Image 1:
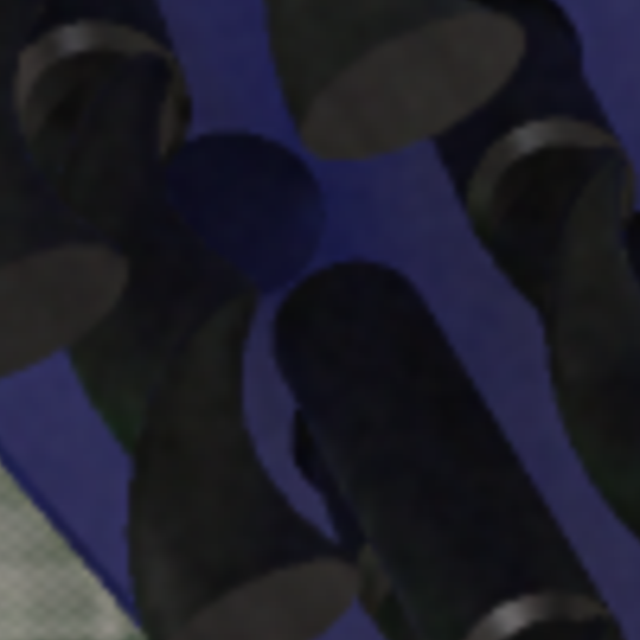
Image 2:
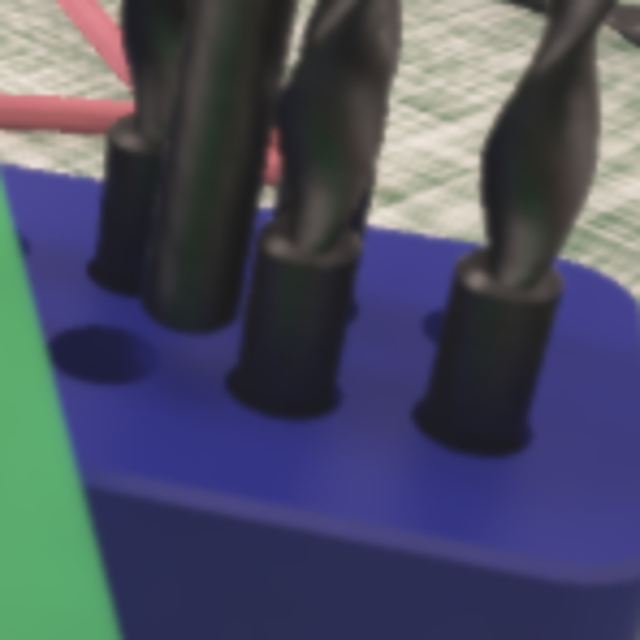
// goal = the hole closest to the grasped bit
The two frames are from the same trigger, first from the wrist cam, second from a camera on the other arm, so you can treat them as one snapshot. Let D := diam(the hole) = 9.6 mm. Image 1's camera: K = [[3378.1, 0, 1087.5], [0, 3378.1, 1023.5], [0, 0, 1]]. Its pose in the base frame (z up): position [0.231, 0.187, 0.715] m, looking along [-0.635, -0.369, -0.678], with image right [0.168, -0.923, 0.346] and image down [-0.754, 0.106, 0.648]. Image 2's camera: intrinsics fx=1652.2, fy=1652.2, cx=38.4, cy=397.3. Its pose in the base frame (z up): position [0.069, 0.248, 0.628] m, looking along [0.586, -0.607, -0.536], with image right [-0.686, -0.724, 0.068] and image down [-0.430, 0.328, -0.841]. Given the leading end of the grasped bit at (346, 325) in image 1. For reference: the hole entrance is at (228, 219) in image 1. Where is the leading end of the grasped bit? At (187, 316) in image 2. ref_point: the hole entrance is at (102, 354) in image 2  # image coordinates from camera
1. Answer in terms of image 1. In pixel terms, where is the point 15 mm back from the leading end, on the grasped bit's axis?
(432, 479)
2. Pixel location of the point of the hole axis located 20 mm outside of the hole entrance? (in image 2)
(126, 130)
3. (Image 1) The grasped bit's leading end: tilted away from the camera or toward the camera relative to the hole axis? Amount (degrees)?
Toward, 1°
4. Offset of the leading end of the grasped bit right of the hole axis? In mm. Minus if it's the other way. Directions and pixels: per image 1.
+3.7
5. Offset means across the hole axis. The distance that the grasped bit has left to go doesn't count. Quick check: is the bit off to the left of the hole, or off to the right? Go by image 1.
It's off to the right.
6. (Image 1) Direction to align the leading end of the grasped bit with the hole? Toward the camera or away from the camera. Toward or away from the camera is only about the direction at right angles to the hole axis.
Toward
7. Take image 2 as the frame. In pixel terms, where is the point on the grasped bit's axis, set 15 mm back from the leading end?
(218, 144)
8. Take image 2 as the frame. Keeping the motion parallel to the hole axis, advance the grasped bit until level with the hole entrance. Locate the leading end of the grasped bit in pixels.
(182, 355)
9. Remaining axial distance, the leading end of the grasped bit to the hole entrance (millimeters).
3.7 mm
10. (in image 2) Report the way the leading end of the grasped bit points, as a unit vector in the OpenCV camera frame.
[-0.12, 0.87, 0.48]
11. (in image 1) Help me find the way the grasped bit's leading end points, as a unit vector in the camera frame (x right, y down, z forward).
[-0.42, -0.63, 0.66]
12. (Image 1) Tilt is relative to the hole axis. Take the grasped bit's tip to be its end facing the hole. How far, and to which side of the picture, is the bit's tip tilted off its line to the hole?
5° to the left
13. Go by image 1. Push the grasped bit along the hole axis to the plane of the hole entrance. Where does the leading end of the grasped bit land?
(332, 289)
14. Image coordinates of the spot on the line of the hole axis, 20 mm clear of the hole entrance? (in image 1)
(303, 429)
